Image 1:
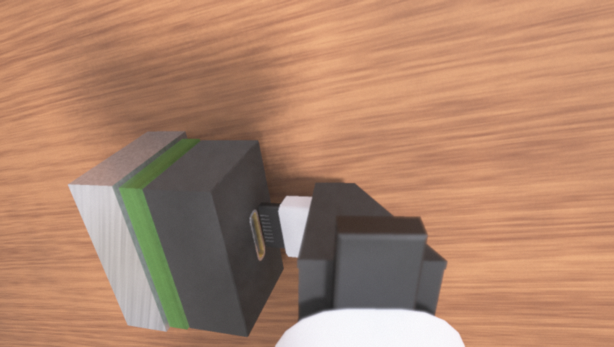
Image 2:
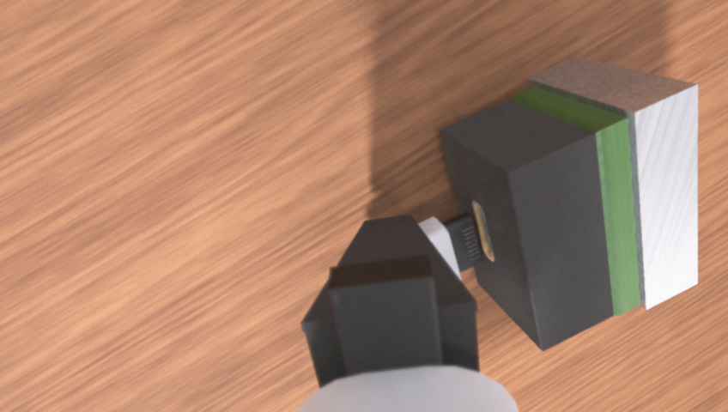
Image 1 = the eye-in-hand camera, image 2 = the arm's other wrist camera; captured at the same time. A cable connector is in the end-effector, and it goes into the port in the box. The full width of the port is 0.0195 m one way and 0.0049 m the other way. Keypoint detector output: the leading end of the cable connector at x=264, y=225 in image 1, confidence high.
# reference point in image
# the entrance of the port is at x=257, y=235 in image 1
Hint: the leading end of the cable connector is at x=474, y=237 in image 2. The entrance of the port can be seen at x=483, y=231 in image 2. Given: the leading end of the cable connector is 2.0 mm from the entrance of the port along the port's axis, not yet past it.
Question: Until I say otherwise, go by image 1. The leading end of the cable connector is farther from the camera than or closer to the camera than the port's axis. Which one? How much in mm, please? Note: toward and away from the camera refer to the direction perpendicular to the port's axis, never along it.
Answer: farther, 1 mm

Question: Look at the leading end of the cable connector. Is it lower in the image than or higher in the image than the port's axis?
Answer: higher

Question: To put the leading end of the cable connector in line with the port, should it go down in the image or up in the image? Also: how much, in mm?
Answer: down, 4 mm
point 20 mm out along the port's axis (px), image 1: x=306, y=239
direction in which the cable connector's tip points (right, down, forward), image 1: [-0.94, -0.02, 0.34]
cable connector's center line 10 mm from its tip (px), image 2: x=446, y=250
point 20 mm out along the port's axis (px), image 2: x=425, y=258
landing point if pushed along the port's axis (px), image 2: x=480, y=234
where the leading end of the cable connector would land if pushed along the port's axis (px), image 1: x=259, y=224

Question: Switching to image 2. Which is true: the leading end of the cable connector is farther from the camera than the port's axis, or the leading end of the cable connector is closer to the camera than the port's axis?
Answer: farther
